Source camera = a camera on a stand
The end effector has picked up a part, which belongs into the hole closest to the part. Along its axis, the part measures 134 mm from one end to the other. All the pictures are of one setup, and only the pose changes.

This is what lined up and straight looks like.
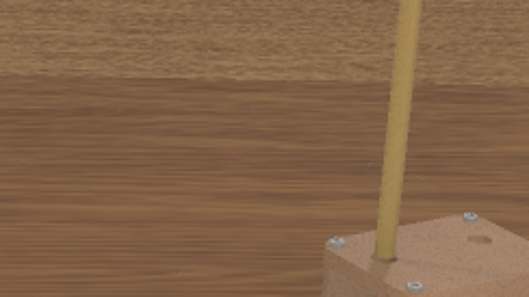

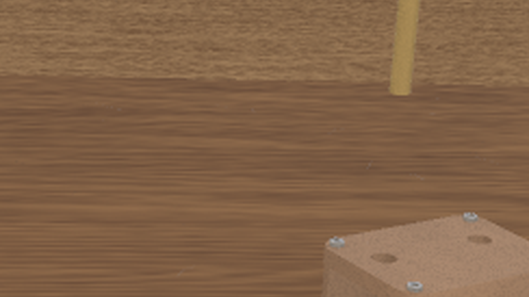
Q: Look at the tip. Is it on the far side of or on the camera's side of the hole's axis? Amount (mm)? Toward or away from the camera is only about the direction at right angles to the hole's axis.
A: Far side, 7.9 mm
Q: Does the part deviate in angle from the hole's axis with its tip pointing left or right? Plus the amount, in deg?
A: 0.0°
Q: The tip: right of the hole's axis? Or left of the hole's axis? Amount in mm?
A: Left, 0.6 mm
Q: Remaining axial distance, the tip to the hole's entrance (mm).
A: 57.5 mm

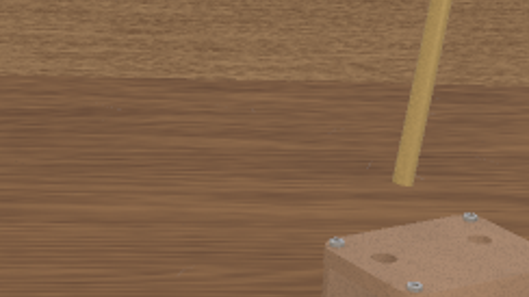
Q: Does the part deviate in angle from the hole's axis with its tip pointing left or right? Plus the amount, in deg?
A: Left, 5.9°
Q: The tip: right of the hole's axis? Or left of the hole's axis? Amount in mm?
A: Right, 3.5 mm
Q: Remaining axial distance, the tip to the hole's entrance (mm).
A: 27.8 mm

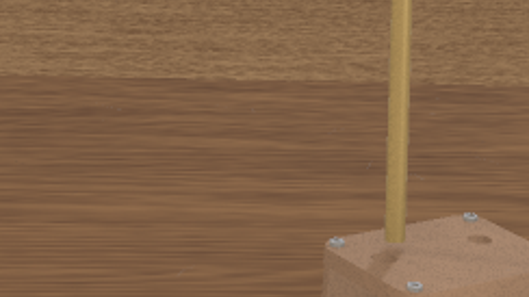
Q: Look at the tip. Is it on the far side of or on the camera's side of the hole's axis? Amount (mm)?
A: Far side, 9.6 mm
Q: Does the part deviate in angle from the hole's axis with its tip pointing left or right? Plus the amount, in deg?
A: Right, 4.2°
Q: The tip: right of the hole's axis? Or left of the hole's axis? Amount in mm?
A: Right, 3.1 mm
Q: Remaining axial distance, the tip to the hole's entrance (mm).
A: 3.1 mm

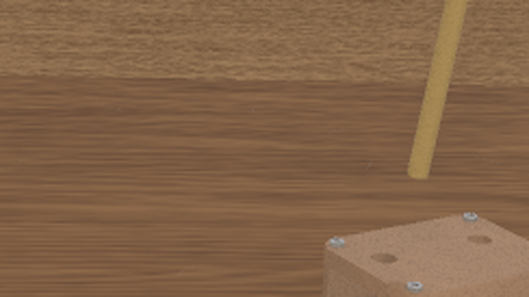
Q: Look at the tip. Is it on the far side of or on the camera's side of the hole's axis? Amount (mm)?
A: Far side, 3.2 mm
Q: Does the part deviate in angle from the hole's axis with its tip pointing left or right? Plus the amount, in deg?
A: Left, 6.3°
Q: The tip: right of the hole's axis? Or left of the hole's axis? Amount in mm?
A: Right, 8.2 mm
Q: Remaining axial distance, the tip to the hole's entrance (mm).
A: 30.1 mm

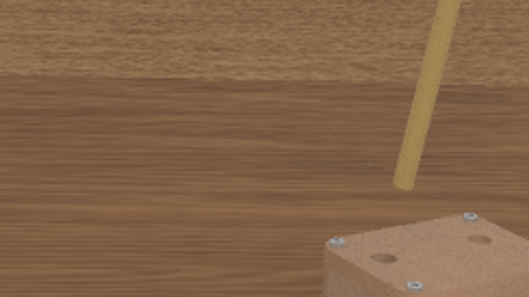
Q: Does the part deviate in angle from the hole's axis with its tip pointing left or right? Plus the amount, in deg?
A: Left, 7.6°
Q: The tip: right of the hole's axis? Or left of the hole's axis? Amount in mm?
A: Right, 3.7 mm
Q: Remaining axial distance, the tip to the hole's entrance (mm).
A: 27.2 mm

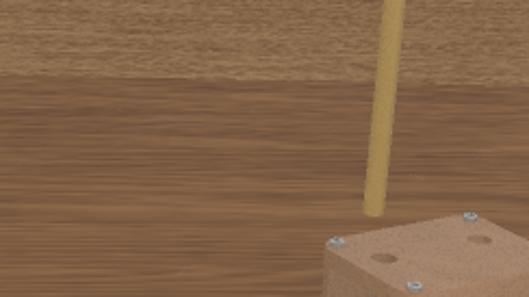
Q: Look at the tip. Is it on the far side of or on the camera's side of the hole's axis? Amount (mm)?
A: Camera's side, 4.9 mm
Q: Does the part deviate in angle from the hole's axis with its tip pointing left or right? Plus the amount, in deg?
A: 0.0°
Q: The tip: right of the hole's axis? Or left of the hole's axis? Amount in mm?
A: Left, 5.3 mm
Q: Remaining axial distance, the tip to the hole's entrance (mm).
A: 18.0 mm

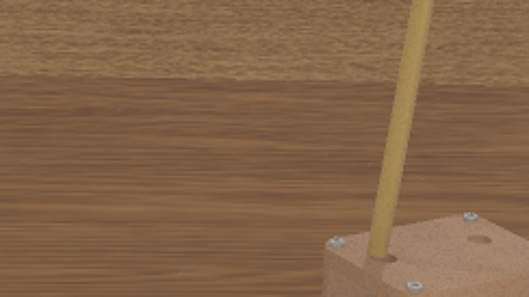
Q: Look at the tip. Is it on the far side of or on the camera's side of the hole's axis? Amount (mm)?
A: Far side, 1.8 mm
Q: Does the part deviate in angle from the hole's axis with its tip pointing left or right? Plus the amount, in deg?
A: Left, 4.3°
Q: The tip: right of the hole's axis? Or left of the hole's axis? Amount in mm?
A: Left, 2.7 mm
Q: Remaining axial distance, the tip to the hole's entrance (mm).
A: 0.6 mm
